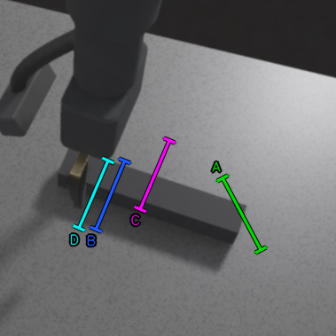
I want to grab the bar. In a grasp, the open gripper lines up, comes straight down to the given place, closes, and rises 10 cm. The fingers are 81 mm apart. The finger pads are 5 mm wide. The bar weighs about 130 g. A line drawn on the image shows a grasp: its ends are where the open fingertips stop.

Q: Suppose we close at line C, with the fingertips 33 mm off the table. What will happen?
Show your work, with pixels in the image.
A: Open fingertips: (140, 209) and (169, 140)
Way in: clear.
Between the pads: nothing. They close 6 mm short of it.
Answer: The fingers miss it, and close on air.
